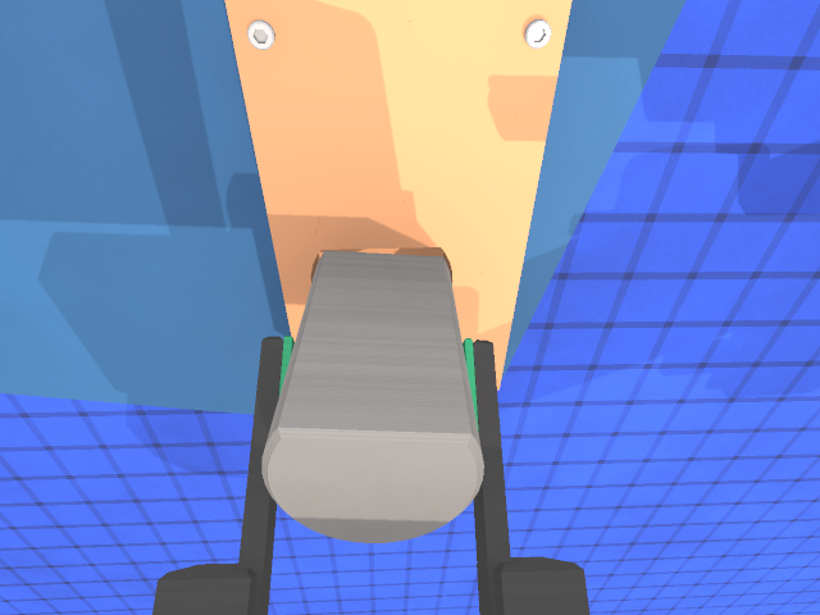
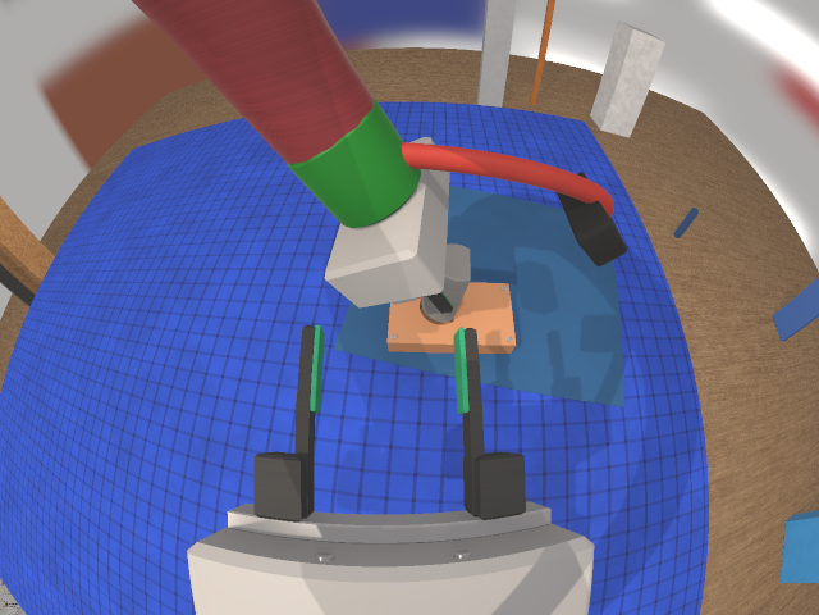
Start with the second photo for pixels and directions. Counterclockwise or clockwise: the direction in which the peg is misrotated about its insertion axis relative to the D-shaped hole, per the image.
clockwise
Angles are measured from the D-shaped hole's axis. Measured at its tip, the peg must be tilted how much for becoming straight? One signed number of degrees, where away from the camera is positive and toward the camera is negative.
+3°
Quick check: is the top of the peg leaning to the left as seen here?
No.
